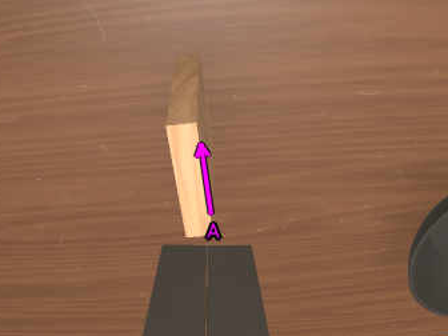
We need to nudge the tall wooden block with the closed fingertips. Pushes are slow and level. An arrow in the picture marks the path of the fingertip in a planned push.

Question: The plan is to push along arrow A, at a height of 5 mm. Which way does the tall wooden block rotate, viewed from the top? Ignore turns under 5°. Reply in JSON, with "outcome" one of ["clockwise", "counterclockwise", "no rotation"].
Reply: {"outcome": "no rotation"}
